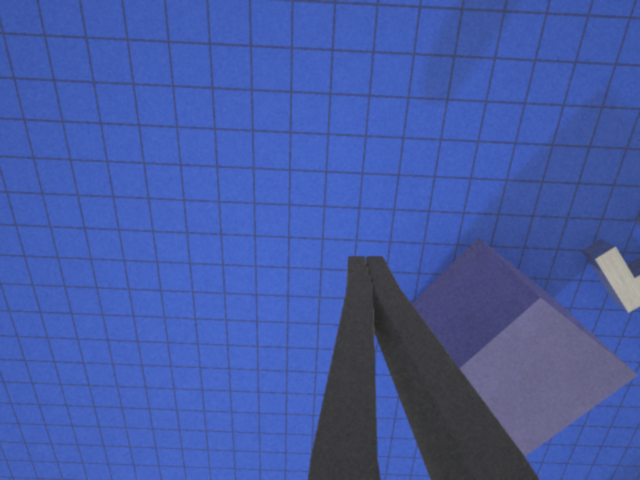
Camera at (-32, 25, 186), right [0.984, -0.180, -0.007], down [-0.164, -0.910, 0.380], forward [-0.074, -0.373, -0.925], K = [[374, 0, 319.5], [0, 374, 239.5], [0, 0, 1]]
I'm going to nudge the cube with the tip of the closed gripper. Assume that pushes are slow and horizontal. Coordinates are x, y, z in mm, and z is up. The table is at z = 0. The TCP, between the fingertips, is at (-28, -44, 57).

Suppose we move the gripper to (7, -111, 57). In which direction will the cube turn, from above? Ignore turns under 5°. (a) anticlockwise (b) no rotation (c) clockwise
a

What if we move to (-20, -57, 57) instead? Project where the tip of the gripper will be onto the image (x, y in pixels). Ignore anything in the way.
(389, 300)

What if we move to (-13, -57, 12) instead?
(389, 251)
